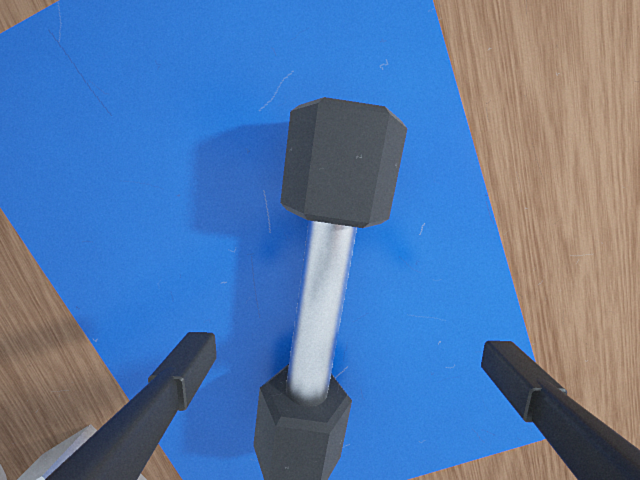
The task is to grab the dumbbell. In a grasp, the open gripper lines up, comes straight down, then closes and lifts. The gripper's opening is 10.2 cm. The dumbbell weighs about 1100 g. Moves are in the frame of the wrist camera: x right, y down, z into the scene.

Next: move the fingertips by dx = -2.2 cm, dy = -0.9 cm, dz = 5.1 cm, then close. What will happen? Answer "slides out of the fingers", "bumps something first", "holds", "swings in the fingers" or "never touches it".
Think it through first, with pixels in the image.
Open fingertips: (210, 296) and (390, 301)
Their height above the table: 1.2 cm
Way in: clear.
The fingers overlap it by 2.3 cm from their tips.
Width at the pads: 2.4 cm
Once gripped, the pads press on it about 5° from head-on.
Weight: about 1100 g
Center of mass: (319, 310), 0.1 cm horizontally from the middle of where it's gripped
The pads can hold that.
Answer: holds

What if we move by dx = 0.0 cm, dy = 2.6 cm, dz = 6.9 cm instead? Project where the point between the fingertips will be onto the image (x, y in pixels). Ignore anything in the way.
(337, 349)

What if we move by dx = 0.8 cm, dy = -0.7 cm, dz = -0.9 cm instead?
(374, 339)
